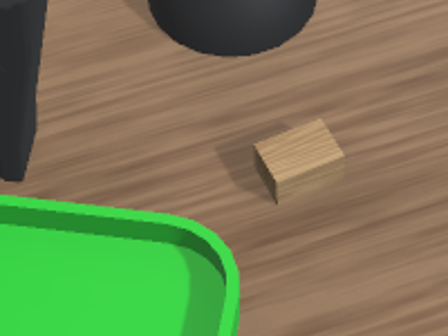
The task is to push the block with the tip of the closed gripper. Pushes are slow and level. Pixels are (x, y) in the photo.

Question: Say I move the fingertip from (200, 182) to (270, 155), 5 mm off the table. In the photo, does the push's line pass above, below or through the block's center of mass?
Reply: Above it

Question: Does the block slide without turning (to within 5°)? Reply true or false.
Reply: false
